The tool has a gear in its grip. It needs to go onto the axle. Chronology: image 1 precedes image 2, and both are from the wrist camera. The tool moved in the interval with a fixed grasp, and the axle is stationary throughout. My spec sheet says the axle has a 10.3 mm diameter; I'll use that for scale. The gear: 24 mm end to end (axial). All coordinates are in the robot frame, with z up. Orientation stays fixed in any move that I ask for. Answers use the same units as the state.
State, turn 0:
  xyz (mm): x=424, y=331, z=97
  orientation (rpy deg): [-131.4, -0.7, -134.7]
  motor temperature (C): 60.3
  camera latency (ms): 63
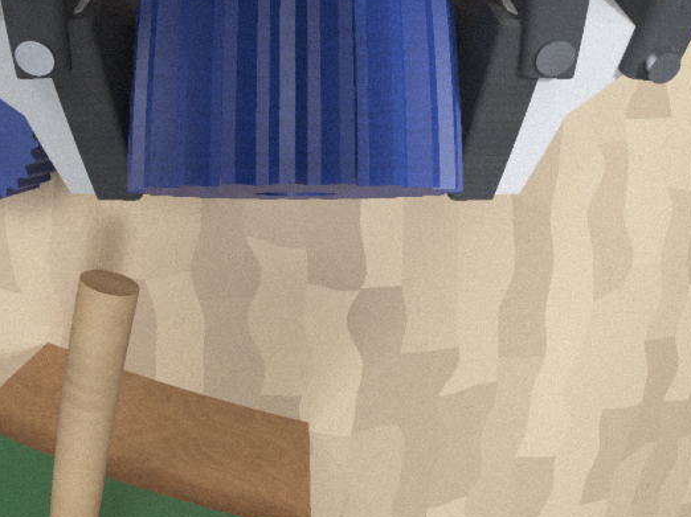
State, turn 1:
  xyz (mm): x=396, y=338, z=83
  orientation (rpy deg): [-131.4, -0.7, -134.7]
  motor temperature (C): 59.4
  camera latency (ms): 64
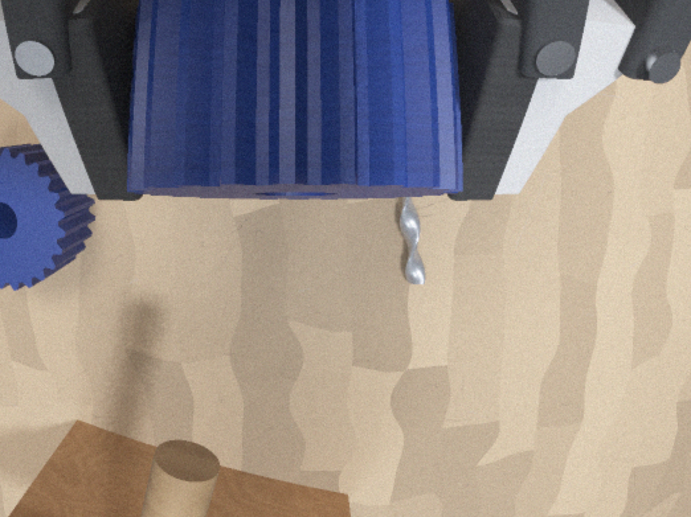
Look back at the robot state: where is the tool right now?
x=396, y=338, z=83
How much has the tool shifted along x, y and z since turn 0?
x=-28, y=7, z=-14
